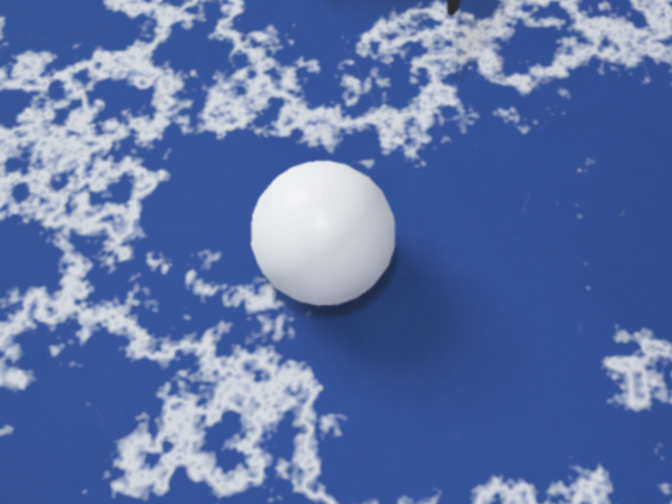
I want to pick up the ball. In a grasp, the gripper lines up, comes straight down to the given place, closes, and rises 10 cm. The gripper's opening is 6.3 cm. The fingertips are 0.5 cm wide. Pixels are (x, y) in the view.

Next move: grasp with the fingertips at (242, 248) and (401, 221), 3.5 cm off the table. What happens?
It's held firmly, and lifts cleanly.
